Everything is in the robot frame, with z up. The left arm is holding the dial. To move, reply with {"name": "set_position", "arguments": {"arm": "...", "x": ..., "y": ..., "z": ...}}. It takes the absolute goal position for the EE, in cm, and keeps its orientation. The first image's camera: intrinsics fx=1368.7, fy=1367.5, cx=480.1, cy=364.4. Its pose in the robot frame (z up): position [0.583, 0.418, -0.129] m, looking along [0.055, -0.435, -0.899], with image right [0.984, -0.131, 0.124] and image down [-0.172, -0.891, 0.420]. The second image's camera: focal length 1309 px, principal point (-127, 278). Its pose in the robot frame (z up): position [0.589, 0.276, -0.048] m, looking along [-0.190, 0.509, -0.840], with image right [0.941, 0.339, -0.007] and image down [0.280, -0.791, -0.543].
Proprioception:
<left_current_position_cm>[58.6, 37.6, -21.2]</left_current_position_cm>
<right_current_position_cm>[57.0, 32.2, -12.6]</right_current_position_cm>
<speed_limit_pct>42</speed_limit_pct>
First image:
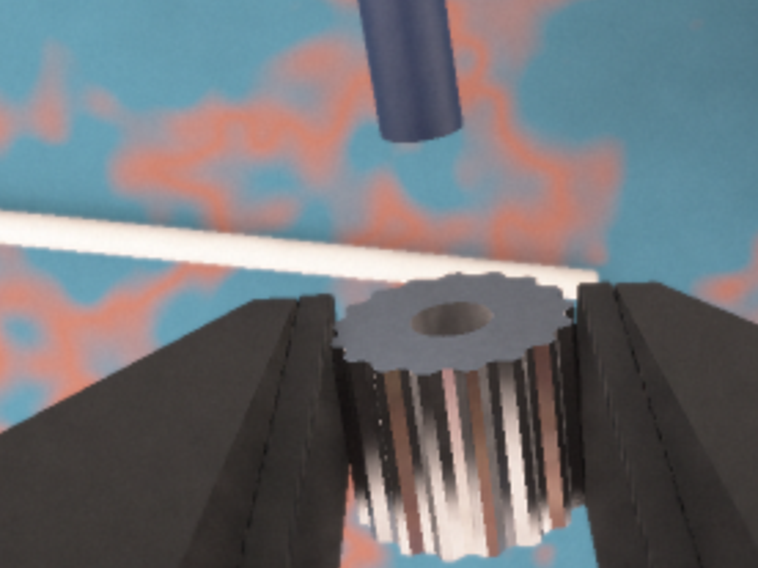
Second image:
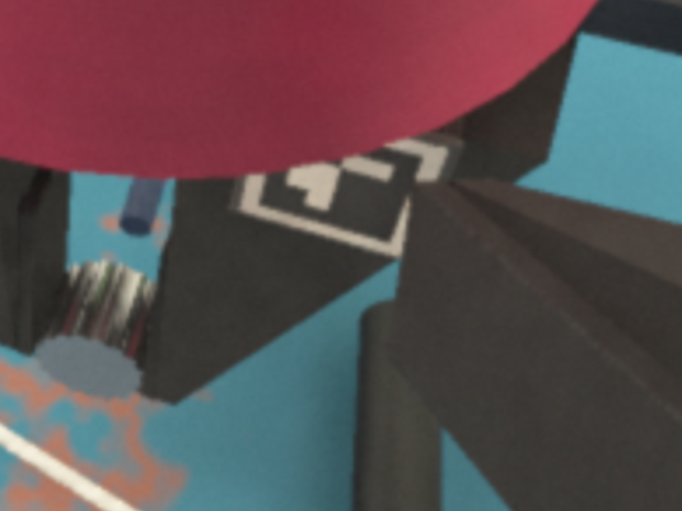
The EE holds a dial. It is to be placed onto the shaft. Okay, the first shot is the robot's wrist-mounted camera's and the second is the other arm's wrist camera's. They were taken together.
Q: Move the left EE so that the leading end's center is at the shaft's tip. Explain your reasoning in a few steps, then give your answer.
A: Now at [58.6, 37.6, -21.2]
Move by [0.0, 1.3, 0.0]
x: 58.6 + 0.0 = 58.6
y: 37.6 + 1.3 = 38.9
z: -21.2 + 0.0 = -21.2
Answer: {"name": "set_position", "arguments": {"arm": "left", "x": 58.6, "y": 38.9, "z": -21.2}}

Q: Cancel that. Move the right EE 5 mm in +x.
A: {"name": "set_position", "arguments": {"arm": "right", "x": 57.5, "y": 32.2, "z": -12.6}}
